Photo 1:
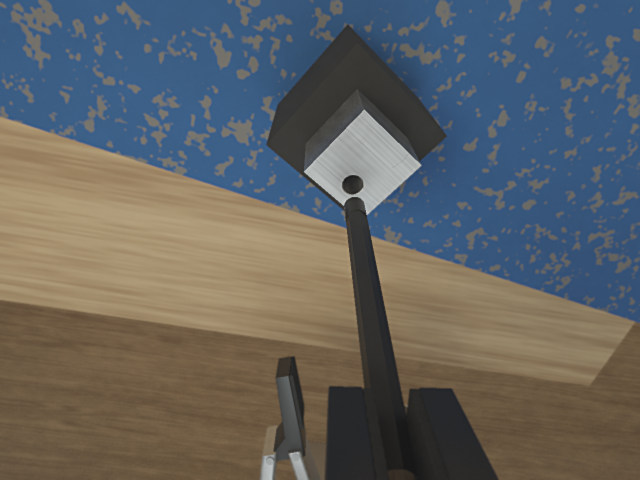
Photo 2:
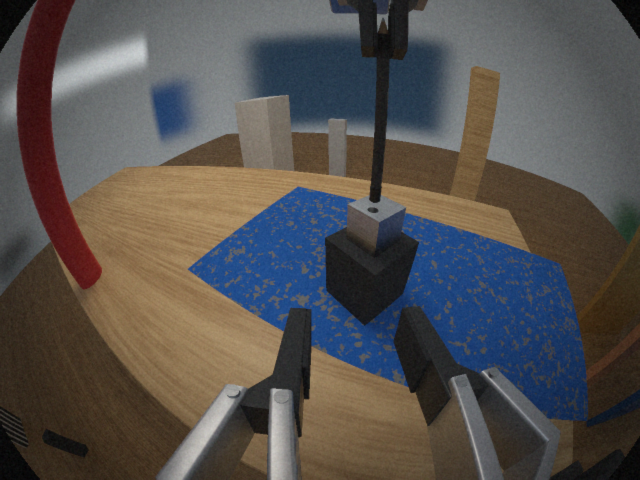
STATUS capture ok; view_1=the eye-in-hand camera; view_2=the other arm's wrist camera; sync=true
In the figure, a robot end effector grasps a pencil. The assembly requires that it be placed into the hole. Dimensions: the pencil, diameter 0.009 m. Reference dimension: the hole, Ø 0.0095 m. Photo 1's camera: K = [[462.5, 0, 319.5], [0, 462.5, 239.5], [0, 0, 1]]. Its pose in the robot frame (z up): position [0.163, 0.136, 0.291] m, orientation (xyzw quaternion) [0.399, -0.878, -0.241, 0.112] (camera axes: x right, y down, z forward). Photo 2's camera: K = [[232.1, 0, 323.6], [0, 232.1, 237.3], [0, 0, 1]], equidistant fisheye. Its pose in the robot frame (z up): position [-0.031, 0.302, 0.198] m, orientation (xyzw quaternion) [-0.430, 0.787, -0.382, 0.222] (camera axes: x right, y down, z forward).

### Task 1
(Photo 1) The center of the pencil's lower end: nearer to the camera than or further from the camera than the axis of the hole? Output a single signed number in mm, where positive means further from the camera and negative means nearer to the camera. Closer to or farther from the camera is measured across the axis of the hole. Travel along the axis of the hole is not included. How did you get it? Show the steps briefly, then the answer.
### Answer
Photo 1: leading end at (354, 205), hole at (352, 185)
Photo 2: leading end at (374, 200), hole at (373, 209)
Let g be the gap along the axis, d the offset away from photo 1's camera, and s the offset to the right in photo 1
s ≈ -0.8 mm
In photo 1 it looks 8.7 mm out along the axis: 0.41 g + 0.91 d = 8.7
In photo 2 it looks 7.3 mm out along the axis: 0.87 g - 0.49 d + 0.13 s = 7.3
Solving: g = 11.1 mm, d = 4.6 mm
Final answer: 4.6
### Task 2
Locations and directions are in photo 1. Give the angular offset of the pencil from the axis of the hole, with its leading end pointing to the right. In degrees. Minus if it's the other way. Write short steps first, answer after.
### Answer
Leading end at (354, 205)
50 mm back along its center line: (364, 270)
If it were straight, that would be at (364, 270)
The difference has a component of 0.0 px to the right
At about 2.92 px/mm, that's 0.0 / 2.92 = 0.0 mm
Its rear end leans asin(0.0 / 50) = 0° that way
Final answer: 0
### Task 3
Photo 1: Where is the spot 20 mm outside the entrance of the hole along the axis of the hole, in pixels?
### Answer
(356, 204)
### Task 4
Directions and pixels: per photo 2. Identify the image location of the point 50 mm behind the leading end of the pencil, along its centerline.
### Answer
(379, 139)
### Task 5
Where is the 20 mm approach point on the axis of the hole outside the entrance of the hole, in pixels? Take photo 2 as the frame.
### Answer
(375, 188)
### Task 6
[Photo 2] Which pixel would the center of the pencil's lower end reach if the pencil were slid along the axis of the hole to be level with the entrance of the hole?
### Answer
(373, 212)
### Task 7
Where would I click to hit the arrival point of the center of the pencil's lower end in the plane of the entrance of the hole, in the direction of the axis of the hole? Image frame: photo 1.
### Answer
(352, 194)
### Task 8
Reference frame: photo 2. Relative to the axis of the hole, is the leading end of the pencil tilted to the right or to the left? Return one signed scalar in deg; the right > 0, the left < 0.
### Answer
0
